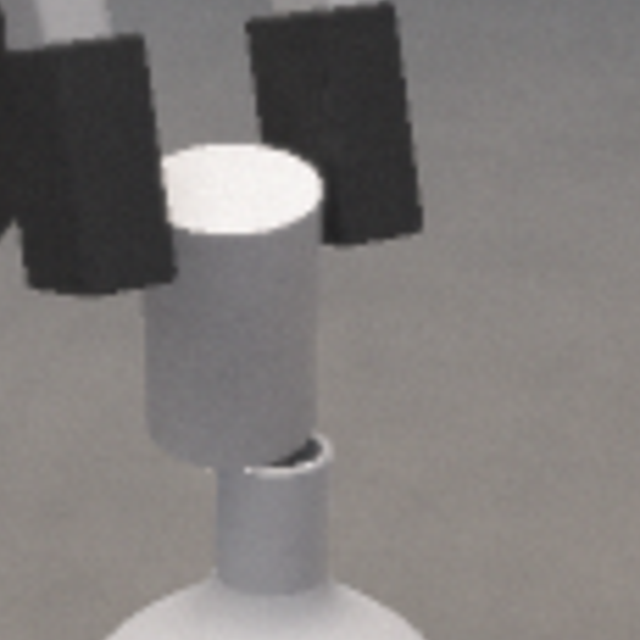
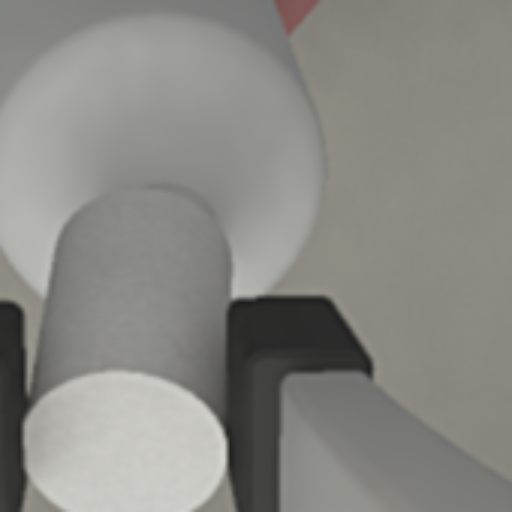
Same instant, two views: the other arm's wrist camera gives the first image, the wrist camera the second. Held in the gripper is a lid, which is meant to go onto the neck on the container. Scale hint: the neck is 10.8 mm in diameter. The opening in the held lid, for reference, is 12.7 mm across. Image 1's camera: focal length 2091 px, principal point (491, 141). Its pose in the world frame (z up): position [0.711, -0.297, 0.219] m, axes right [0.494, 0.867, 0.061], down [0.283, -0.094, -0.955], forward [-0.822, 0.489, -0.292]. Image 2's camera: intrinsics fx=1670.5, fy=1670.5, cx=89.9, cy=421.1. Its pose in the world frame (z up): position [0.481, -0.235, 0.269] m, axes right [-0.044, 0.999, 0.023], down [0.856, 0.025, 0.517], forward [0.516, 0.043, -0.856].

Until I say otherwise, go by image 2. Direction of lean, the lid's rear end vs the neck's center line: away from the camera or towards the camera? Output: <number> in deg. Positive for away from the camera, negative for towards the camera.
9
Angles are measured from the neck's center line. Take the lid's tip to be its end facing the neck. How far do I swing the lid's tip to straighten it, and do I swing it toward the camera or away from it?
9°, away from the camera
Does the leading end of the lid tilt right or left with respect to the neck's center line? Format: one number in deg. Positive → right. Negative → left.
7
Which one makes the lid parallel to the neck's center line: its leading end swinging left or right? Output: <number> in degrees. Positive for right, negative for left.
-7
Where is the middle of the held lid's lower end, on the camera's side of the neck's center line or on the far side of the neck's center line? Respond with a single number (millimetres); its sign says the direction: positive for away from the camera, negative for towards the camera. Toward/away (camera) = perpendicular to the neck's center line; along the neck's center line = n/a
-4.1
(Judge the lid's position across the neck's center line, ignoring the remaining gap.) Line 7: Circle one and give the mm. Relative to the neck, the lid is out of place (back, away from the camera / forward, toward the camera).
Forward, toward the camera, 4.1 mm
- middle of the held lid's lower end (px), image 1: (231, 420)
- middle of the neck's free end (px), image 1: (274, 447)
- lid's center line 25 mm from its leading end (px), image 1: (231, 189)
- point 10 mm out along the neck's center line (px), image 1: (278, 348)
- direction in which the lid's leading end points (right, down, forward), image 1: [-0.06, 0.88, 0.47]
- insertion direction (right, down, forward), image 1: [-0.06, 0.95, 0.29]
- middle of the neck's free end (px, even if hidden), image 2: (170, 292)
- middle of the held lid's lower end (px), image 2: (143, 263)
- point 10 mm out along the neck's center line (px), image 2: (178, 345)
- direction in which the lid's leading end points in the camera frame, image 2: [0.08, -0.65, 0.76]
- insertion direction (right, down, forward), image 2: [-0.02, -0.52, 0.86]
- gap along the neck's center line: 1.7 mm
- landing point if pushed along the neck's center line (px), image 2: (142, 254)
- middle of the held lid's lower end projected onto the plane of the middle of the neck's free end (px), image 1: (231, 436)
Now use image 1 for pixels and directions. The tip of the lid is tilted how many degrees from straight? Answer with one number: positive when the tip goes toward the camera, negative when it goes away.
-11°
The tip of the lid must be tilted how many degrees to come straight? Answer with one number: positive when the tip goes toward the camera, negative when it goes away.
+11°
